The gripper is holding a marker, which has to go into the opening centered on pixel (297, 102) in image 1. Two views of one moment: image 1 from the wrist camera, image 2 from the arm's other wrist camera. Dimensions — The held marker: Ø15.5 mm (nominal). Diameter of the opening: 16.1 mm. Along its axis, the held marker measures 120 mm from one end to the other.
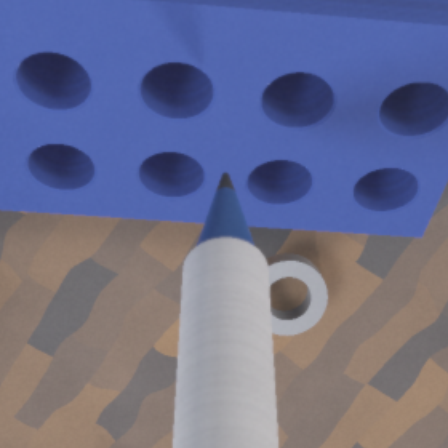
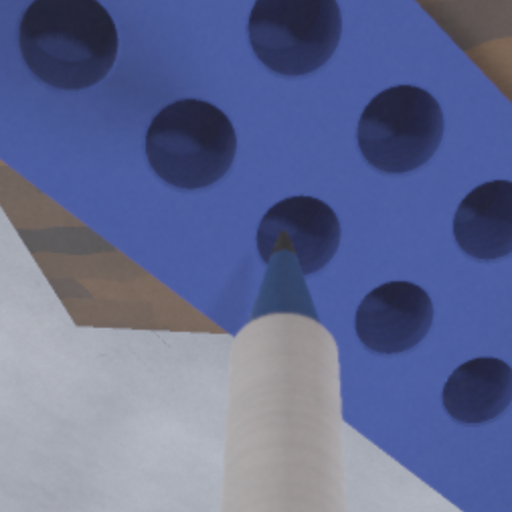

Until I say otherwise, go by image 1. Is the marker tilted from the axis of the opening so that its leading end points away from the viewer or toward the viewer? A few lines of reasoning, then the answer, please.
Leading end at (225, 175)
50 mm back along its center line: (225, 342)
If it were straight, that would be at (224, 385)
The difference has a component of 35.6 px toward the viewer
At about 2.97 px/mm, that's 35.6 / 2.97 = 12.0 mm
Its rear end leans asin(12.0 / 50) = 14° that way, so its leading end points away from the viewer
=> Away
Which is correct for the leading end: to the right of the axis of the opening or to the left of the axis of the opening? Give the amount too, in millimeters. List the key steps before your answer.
Leading end at (225, 175), opening at (297, 102)
Gap along the axis ≈ 20.8 mm
Pushed straight in, it lands at (226, 106)
Its miss has a component of 71.6 px to the left
Scale that way ≈ 4.51 px/mm
Offset = 71.6 / 4.51 = 15.9 mm
=> Left, 15.9 mm
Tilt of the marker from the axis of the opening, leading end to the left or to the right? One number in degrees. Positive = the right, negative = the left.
-1
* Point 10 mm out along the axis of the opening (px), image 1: (299, 135)
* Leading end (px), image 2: (283, 234)
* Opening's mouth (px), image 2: (191, 146)
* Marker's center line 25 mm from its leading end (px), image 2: (283, 328)
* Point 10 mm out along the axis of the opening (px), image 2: (196, 164)
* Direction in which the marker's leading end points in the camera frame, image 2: [0.00, -0.67, 0.74]
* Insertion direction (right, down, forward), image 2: [-0.15, -0.52, 0.84]
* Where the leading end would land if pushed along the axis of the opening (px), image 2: (265, 191)
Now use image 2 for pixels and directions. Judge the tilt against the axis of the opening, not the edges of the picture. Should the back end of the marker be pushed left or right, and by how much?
Right, 11°
